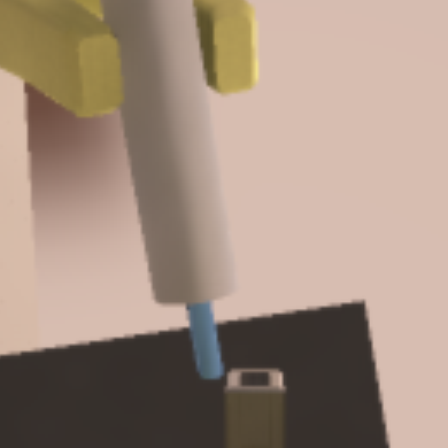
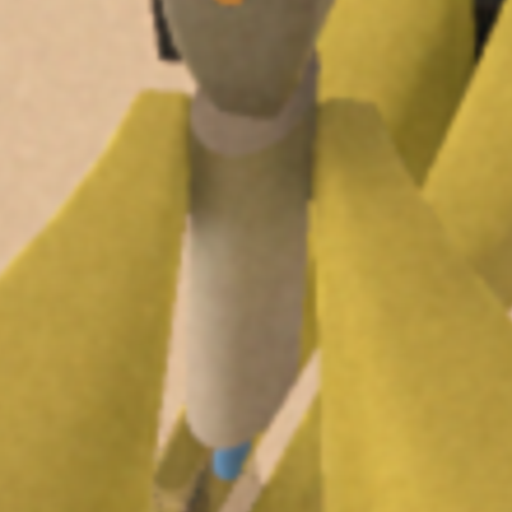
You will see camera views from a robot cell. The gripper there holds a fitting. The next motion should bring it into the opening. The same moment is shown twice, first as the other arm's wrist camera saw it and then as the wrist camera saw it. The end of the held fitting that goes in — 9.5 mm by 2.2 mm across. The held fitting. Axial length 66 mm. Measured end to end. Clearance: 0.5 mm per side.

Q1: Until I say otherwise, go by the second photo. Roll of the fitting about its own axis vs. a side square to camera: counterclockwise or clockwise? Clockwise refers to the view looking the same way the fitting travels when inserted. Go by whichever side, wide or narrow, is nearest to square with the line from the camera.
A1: Clockwise
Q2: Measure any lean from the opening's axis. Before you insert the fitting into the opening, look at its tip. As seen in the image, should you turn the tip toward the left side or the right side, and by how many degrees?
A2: The right side, 9 degrees
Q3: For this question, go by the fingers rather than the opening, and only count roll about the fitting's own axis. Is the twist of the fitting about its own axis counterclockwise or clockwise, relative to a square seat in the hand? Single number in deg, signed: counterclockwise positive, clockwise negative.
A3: -14
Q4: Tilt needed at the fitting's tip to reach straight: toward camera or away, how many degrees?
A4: Toward, 3°
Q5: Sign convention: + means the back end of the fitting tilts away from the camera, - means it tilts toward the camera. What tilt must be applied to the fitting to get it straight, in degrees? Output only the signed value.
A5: +3
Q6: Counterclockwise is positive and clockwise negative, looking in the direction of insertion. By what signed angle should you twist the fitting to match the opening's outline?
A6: -6°
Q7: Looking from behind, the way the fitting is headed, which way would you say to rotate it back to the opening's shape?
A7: Clockwise.
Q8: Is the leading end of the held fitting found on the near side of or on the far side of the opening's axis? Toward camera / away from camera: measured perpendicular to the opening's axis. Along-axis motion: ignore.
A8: Near side
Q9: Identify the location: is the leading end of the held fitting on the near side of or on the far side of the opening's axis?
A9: Near side
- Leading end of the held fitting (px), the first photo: (209, 370)
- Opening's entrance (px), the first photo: (255, 378)
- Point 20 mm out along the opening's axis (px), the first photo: (255, 174)
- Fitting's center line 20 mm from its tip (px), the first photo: (174, 167)
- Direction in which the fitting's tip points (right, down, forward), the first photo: [0.16, 0.95, 0.29]
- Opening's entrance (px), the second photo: (188, 447)
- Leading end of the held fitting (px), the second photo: (239, 442)
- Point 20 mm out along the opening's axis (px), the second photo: (151, 269)
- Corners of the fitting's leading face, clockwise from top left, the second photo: (242, 403), (265, 408), (237, 482), (213, 476)
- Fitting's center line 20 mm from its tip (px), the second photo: (248, 263)
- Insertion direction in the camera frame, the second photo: [0.14, 0.80, 0.58]
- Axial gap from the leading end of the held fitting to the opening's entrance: 0.9 mm
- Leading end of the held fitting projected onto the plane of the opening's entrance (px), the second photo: (241, 449)
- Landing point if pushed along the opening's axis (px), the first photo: (209, 380)
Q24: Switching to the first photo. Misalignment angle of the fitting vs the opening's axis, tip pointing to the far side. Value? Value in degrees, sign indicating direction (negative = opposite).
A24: 2
